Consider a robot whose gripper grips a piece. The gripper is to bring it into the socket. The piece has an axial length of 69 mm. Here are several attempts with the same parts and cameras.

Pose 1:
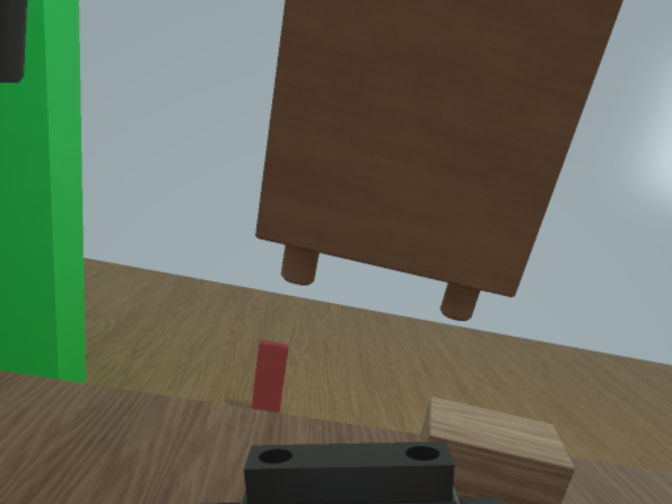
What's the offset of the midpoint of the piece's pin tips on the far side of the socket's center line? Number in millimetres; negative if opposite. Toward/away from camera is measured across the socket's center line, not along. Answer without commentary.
2.7

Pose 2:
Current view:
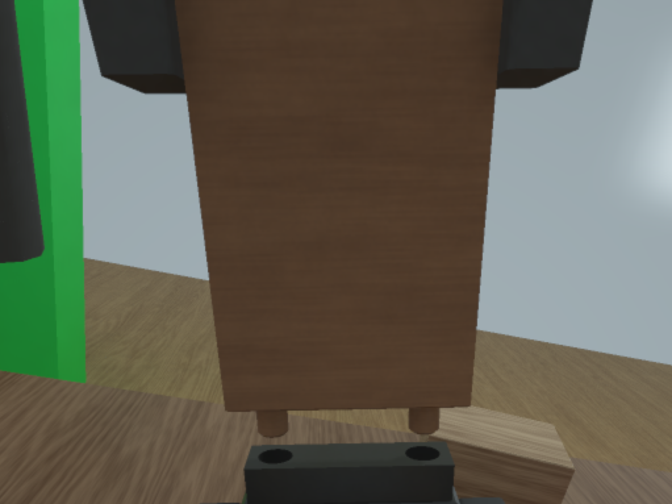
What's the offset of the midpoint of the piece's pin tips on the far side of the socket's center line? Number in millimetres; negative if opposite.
0.0

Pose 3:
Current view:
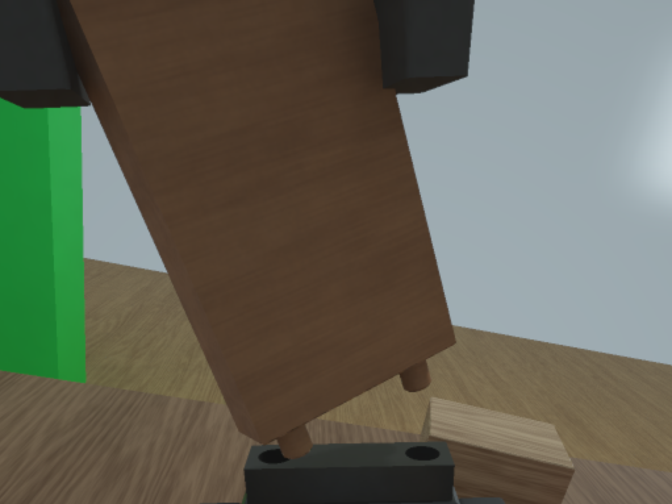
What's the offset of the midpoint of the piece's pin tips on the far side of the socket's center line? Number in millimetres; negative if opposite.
2.5

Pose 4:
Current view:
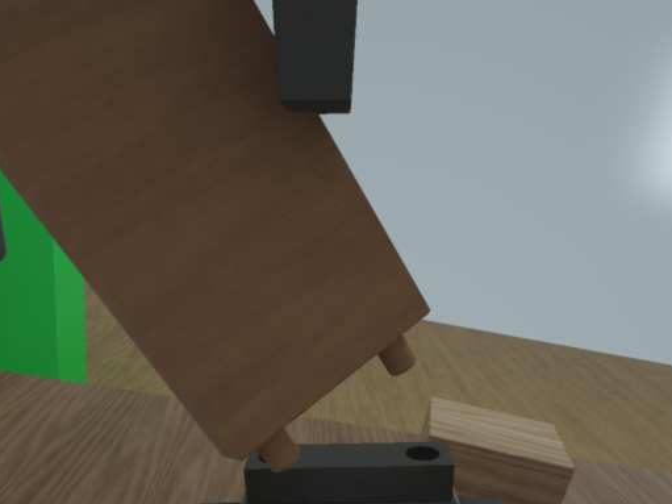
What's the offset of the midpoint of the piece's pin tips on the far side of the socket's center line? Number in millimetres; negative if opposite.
-4.2

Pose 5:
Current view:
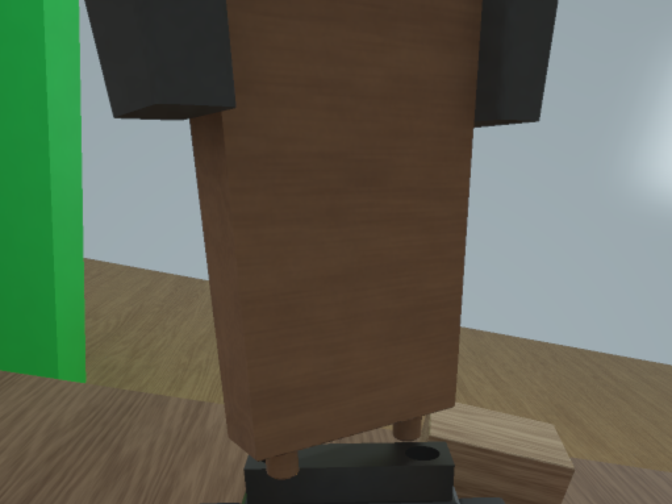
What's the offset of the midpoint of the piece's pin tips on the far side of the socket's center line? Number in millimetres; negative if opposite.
-0.2

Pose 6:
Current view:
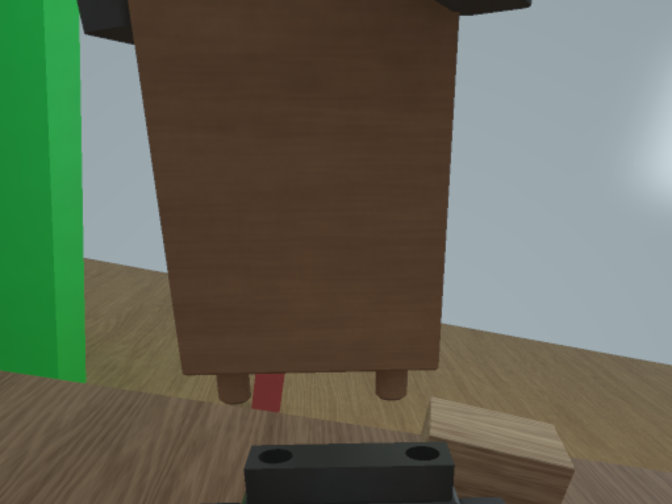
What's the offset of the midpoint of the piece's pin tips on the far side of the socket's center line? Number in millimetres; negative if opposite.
-0.6

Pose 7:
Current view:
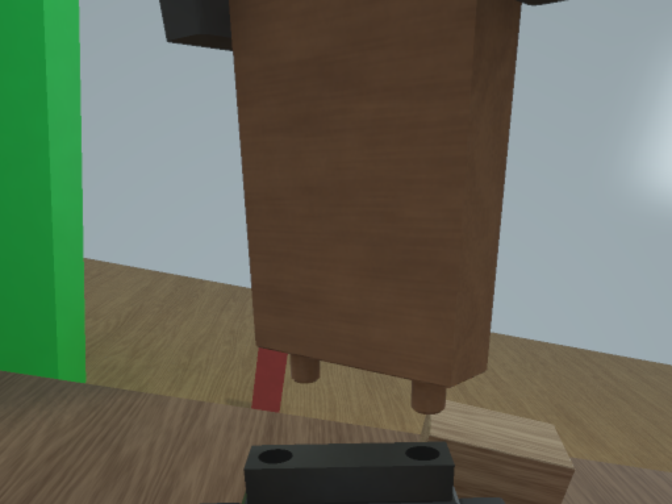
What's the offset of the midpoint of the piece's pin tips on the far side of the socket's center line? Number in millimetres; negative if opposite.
0.0
